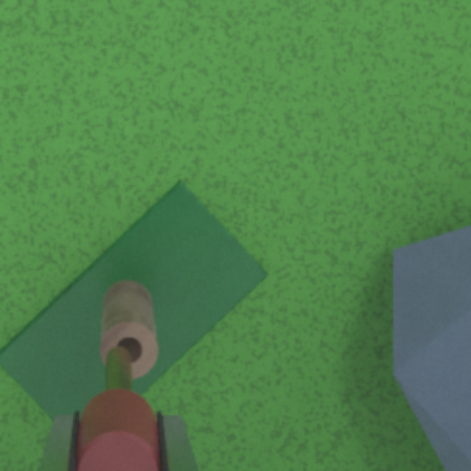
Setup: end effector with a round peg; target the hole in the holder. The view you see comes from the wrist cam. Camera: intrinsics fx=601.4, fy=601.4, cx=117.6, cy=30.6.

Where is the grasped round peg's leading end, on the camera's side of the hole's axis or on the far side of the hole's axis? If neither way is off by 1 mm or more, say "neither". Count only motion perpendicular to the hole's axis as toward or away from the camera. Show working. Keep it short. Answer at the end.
Tip at (118, 358), hole at (129, 350)
Gap along the axis ≈ 2.1 mm
Pushed straight in, it lands at (118, 352)
Its miss has a component of 2.1 px away from the camera
Scale that way ≈ 4.86 px/mm
Offset = 2.1 / 4.86 = 0.4 mm
Answer: neither
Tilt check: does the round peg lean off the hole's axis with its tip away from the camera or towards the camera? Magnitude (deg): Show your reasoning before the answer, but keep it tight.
If it were straight, the round peg would be seen about 28° from end-on
It's seen about 28° from end-on
Its tail end leans 28 - 28 = 0°
Answer: 0 deg
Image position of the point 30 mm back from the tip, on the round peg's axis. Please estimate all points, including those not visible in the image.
(118, 464)
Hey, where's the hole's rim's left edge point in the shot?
(115, 350)
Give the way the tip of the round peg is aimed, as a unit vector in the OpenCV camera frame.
[0.00, 0.00, 1.00]
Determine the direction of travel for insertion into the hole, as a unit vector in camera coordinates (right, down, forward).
[0.00, 0.00, 1.00]
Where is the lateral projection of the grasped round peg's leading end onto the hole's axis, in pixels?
(129, 355)
